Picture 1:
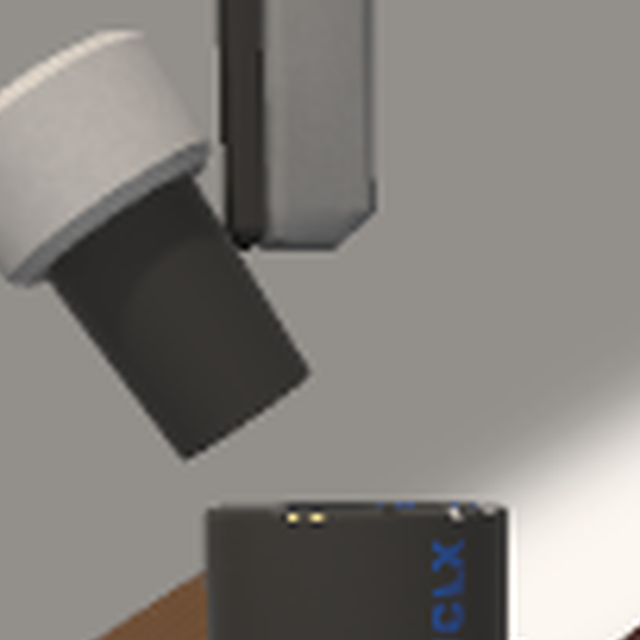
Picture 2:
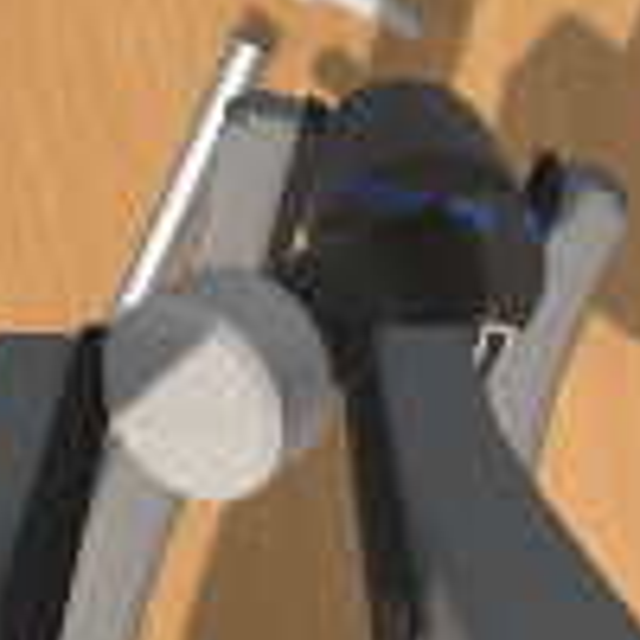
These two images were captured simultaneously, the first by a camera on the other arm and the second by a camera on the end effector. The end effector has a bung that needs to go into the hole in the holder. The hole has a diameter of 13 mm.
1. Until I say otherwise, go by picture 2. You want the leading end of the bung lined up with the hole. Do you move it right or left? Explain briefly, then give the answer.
Tip at (346, 298), hole at (427, 273)
Gap along the axis ≈ 6.6 mm
Pushed straight in, it lands at (342, 272)
Its miss has a component of 82.5 px left
Scale that way ≈ 10.67 px/mm
Offset = 82.5 / 10.67 = 7.7 mm
Answer: Right
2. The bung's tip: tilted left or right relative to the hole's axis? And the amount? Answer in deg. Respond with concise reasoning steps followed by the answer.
Tip at (346, 298)
20 mm back along its center line: (217, 381)
If it were straight, that would be at (360, 394)
The difference has a component of 138.5 px left
At about 12.8 px/mm, that's 138.5 / 12.8 = 10.8 mm
Its back end leans asin(10.8 / 20) = 33° that way, so its tip points right
Answer: Right, 33°
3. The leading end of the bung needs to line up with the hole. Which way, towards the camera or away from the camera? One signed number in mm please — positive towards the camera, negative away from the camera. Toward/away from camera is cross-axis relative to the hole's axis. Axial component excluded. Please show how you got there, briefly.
Picture 2: tip at (346, 298), hole at (427, 273)
Picture 1: tip at (247, 417), hole at (356, 507)
Let g be the gap along the axis, d the offset away from picture 2's camera, and s the offset to the right in picture 2
s ≈ -7.7 mm
In picture 2 it looks 0.0 mm out along the axis: 0.37 g + 0.93 d + 0.07 s = 0.0
In picture 1 it looks 6.5 mm out along the axis: 1.0 g - 0.03 d + 0.01 s = 6.5
Solving: g = 6.5 mm, d = -2.0 mm
Answer: -2.0
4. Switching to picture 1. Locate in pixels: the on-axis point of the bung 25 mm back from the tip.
(33, 100)
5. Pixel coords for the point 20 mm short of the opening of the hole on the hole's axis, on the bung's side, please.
(352, 226)
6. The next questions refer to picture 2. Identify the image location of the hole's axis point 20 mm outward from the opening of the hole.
(453, 361)
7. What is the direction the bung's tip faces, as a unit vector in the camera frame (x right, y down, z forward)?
[0.53, -0.40, 0.74]
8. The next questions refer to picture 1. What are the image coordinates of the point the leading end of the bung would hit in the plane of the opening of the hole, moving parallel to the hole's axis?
(250, 508)
